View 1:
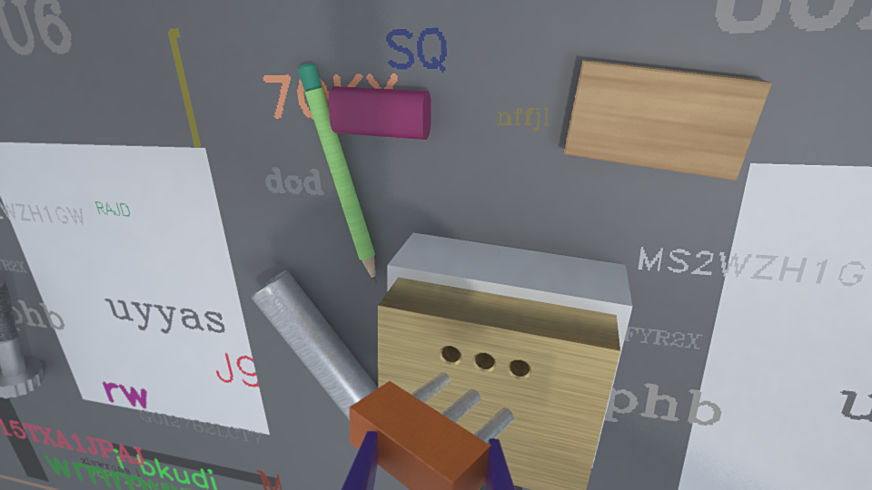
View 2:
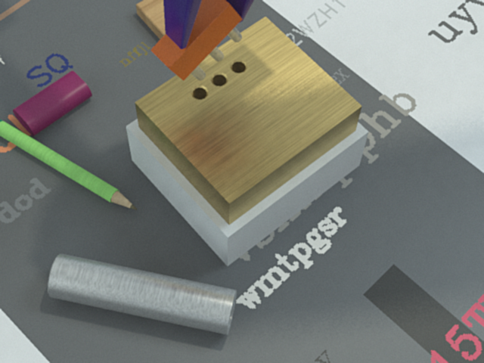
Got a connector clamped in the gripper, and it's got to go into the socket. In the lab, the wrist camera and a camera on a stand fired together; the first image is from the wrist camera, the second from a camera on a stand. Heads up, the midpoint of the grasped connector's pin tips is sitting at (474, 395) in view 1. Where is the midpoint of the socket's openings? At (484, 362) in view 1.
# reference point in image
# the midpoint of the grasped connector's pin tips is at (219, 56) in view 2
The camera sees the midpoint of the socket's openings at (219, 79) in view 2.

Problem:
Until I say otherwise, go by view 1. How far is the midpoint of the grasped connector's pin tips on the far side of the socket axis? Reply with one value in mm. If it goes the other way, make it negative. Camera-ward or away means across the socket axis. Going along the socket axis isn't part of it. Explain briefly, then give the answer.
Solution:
View 1: leading end at (474, 395), socket at (484, 362)
View 2: leading end at (219, 56), socket at (219, 79)
Let g be the gap along the axis, d the offset away from view 1's camera, and s the offset to the right in view 1
s ≈ 0.0 mm
In view 1 it looks 10.7 mm out along the axis: 0.62 g + 0.79 d = 10.7
In view 2 it looks 10.3 mm out along the axis: 0.58 g - 0.7 d + 0.42 s = 10.3
Solving: g = 17.5 mm, d = -0.2 mm
Answer: -0.2
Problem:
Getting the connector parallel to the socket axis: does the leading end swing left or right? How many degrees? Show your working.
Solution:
Leading end at (474, 395)
30 mm back along its center line: (409, 449)
If it were straight, that would be at (452, 472)
The difference has a component of 48.5 px left
At about 3.8 px/mm, that's 48.5 / 3.8 = 12.8 mm
Its rear end leans asin(12.8 / 30) = 25° that way, so its leading end points right
Answer: Left, 25°
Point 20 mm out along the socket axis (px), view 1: (473, 401)
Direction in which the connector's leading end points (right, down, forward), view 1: [0.64, -0.27, 0.72]
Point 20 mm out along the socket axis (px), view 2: (219, 53)
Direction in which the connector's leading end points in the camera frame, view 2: [0.33, 0.22, 0.92]
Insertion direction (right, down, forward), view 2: [-0.02, 0.48, 0.88]
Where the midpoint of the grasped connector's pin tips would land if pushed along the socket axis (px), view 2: (219, 79)
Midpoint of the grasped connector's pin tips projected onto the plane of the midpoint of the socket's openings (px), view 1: (484, 362)
